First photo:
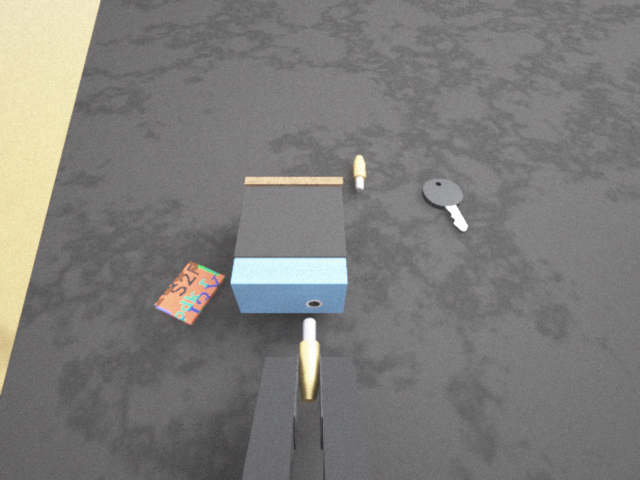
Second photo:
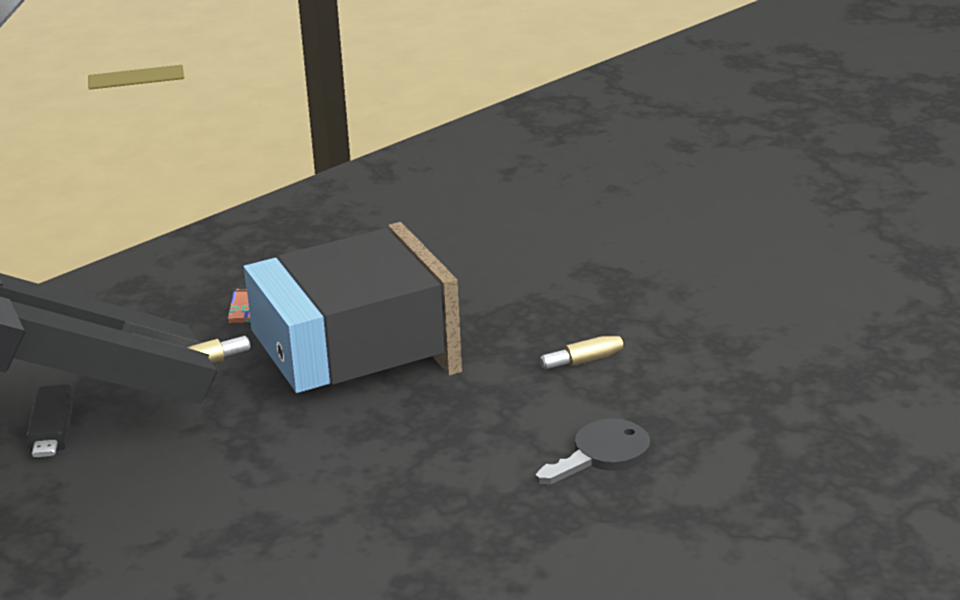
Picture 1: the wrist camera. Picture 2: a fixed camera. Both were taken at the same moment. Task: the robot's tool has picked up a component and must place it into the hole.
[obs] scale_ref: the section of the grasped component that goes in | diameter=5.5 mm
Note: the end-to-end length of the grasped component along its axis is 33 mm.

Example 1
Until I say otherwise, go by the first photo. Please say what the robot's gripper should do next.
Shift the component 2.1 mm right and 6.3 mm away from the camera. Then slide it straight in.
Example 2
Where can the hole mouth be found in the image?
[314, 303]
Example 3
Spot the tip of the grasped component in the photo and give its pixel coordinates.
[309, 320]
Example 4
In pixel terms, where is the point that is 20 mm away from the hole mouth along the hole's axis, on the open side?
[314, 344]
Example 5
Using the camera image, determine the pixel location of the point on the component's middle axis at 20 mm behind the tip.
[309, 365]
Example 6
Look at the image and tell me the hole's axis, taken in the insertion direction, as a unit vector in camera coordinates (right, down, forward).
[0.00, -0.78, 0.63]
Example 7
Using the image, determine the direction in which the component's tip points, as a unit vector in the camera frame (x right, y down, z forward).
[0.00, -0.78, 0.63]
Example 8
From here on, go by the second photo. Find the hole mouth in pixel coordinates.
[280, 351]
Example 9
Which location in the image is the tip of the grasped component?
[248, 342]
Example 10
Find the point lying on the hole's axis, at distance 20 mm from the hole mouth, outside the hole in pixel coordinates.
[229, 365]
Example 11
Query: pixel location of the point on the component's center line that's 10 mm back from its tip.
[222, 349]
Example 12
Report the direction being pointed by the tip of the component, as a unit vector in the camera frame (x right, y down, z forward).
[0.90, -0.25, 0.36]
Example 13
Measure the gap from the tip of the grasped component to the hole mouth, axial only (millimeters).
11.2
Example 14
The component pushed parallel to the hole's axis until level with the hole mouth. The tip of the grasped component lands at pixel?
[276, 334]
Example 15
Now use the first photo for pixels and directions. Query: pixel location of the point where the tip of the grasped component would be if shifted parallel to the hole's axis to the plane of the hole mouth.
[309, 297]
